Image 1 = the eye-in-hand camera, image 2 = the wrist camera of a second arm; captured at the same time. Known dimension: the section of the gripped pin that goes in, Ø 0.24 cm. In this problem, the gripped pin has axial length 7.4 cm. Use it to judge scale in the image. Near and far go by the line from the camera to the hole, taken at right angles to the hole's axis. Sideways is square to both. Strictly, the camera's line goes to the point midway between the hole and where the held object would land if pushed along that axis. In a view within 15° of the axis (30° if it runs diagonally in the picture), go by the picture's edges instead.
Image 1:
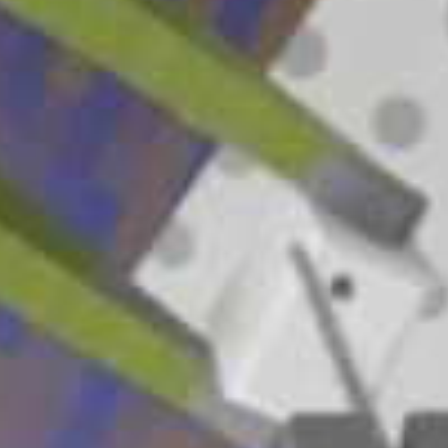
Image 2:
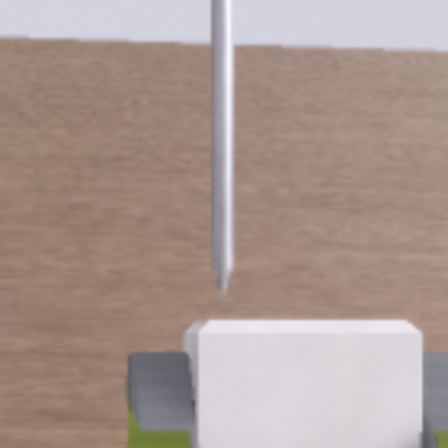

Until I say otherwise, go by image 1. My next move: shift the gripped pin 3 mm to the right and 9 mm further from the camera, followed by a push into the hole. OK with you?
Yes. It's already straight, so go ahead.
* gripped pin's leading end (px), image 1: (293,242)
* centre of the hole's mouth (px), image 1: (344,288)
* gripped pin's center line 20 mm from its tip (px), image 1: (317,301)
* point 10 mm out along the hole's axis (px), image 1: (357,318)
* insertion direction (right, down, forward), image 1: [0.01, -0.37, 0.93]
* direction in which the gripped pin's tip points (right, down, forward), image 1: [0.01, -0.37, 0.93]
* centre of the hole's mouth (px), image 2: (240,320)
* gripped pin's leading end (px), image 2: (222,296)
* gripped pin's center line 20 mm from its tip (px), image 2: (222,108)
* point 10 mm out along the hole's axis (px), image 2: (240,233)
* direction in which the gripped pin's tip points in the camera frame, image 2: [0.00, 1.00, 0.01]
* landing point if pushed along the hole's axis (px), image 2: (222,319)
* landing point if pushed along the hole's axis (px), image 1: (290,235)
